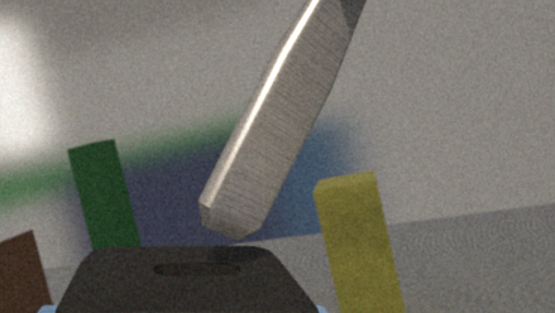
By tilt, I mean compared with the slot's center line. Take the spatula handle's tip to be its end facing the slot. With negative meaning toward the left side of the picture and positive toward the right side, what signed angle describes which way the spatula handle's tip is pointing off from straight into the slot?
-25.9°
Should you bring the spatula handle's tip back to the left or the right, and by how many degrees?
The right, 25.9°
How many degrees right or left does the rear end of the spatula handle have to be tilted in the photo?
25.9° left.
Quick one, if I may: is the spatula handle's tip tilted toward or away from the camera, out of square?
Toward
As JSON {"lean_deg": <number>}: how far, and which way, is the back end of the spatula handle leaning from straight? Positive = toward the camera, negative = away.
{"lean_deg": -7.1}
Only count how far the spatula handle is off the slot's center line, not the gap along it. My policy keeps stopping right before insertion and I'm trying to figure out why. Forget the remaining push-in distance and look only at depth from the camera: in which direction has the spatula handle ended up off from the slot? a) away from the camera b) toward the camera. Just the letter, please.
b
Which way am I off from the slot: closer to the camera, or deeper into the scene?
Closer to the camera.
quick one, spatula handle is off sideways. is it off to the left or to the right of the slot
to the right
